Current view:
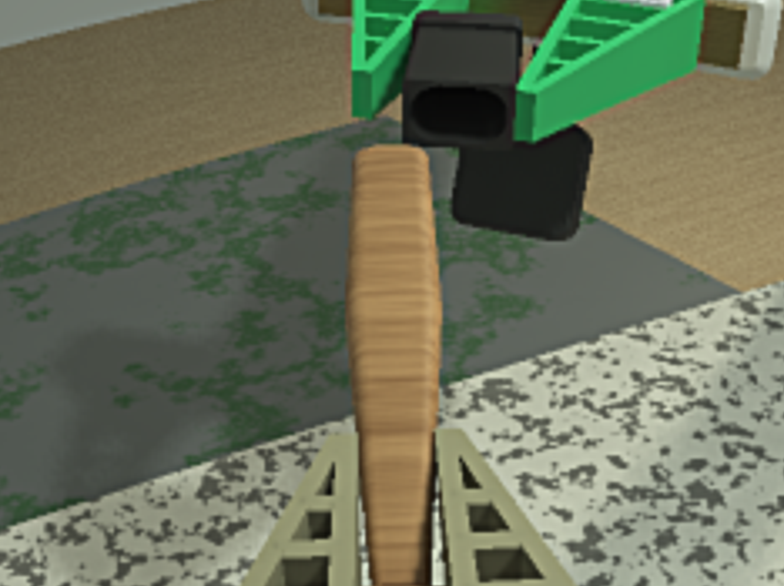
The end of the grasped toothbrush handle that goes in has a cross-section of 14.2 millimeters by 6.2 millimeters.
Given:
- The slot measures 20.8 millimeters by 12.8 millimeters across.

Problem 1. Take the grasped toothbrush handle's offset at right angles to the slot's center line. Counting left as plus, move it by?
-12 mm

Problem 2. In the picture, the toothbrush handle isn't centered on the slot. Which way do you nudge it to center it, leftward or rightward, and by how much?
Rightward, 12 mm

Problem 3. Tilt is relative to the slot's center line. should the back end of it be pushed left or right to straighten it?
left
